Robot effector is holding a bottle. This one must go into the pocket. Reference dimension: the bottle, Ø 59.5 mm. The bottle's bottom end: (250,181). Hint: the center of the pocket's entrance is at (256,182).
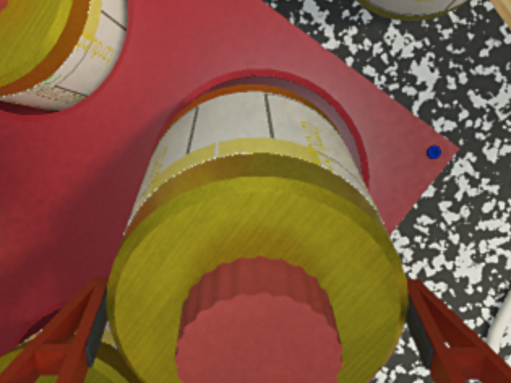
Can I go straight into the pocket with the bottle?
No. Swing the bottle's rear end 5 deg left and 21 deg up in the image, pivoting on its leading end. Then slide it straight in.

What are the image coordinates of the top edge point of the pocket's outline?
(257,75)

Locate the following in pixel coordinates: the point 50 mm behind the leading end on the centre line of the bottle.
(254,270)

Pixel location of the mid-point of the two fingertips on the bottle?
(255,286)

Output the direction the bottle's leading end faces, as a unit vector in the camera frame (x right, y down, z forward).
[0.01, -0.48, 0.88]

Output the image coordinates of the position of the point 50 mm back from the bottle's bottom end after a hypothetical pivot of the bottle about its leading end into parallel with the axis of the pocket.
(231,189)

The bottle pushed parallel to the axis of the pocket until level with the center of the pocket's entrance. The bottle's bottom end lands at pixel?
(252,180)
